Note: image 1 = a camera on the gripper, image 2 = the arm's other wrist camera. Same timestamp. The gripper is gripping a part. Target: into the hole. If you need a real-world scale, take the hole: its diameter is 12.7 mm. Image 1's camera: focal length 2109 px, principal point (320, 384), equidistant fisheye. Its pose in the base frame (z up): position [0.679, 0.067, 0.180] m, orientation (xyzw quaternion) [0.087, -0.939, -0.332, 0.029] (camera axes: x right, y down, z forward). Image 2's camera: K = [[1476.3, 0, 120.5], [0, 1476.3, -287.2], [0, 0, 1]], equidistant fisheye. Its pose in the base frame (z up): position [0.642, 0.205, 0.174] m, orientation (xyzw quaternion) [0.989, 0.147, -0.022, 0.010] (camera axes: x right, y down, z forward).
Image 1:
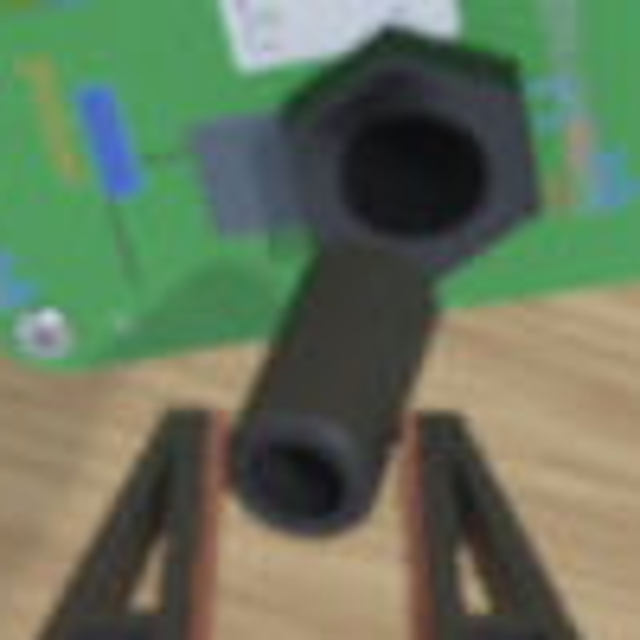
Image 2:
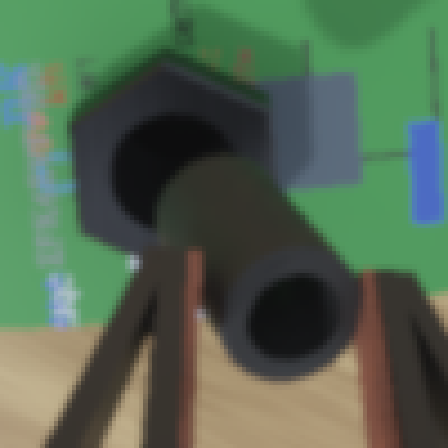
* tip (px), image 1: (368, 301)
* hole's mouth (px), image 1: (414, 177)
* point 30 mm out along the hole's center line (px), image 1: (427, 410)
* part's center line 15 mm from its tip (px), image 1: (320, 422)
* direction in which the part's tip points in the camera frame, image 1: [0.25, -0.61, 0.75]
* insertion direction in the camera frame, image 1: [0.00, -0.63, 0.78]
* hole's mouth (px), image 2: (174, 174)
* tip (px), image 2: (219, 215)
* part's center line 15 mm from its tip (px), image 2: (268, 283)
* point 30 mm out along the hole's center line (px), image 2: (169, 294)
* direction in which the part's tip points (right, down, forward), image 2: [-0.20, -0.04, 0.98]
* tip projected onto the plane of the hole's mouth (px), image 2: (216, 163)
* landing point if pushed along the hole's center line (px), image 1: (366, 193)
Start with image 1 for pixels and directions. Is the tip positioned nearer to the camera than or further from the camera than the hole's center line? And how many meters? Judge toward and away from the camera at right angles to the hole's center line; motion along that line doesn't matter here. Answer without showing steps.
0.0014 m further
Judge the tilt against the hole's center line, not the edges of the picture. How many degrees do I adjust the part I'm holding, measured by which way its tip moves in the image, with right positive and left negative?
-14°
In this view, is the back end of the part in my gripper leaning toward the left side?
Yes
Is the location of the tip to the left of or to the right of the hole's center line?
left
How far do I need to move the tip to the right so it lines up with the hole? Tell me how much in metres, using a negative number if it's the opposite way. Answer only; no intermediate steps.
0.0040
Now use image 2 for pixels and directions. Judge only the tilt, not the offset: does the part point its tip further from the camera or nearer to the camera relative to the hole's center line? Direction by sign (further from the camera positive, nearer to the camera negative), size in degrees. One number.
-2
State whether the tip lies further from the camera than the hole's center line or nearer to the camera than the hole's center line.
nearer
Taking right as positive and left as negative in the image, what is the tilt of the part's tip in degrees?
-14°
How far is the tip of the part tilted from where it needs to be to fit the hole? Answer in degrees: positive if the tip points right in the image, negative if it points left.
-14°
